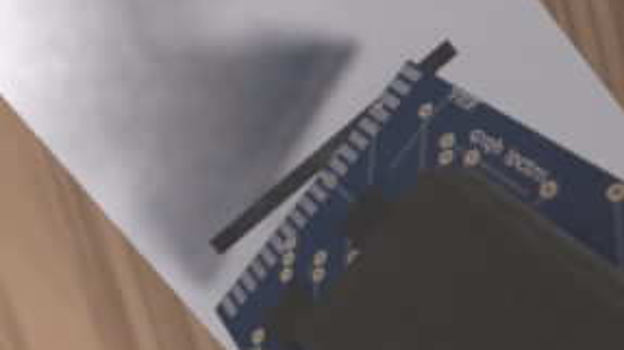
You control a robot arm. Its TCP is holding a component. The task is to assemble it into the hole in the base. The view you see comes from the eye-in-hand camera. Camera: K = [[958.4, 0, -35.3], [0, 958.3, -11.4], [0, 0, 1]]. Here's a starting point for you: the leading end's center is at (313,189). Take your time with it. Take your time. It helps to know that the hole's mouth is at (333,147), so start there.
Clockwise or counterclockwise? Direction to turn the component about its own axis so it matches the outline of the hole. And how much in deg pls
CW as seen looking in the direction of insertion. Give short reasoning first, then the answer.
Across its leading end, its midline runs from (218,310) to (412,62)
Matched to the hole, that would run from (189,286) to (440,89)
So it's rolled about 16° counterclockwise
So: Clockwise, 16°

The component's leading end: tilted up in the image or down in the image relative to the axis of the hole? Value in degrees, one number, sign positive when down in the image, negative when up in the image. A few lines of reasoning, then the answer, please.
Leading end at (313,189)
10 mm back along its center line: (351,227)
If it were straight, that would be at (351,217)
The difference has a component of 10.2 px down in the image
At about 8.5 px/mm, that's 10.2 / 8.5 = 1.2 mm
Its back end leans asin(1.2 / 10) = 7° that way, so its leading end points up in the image
So: -7

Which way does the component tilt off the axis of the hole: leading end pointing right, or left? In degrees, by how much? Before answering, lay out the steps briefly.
Leading end at (313,189)
10 mm back along its center line: (351,227)
If it were straight, that would be at (351,217)
The difference has a component of 1.2 px right
At about 8.52 px/mm, that's 1.2 / 8.52 = 0.1 mm
Its back end leans asin(0.1 / 10) = 1° that way, so its leading end points left
So: Left, 1°

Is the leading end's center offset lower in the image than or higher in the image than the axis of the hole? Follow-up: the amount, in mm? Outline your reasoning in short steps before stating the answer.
Leading end at (313,189), hole at (333,147)
Gap along the axis ≈ 5.1 mm
Pushed straight in, it lands at (295,177)
Its miss has a component of 28.4 px down in the image
Scale that way ≈ 7.54 px/mm
Offset = 28.4 / 7.54 = 3.8 mm
So: Lower, 3.8 mm
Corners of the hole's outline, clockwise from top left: (208,241), (447,38), (458,53), (220,256)
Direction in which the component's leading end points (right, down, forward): [-0.09, -0.23, 0.97]
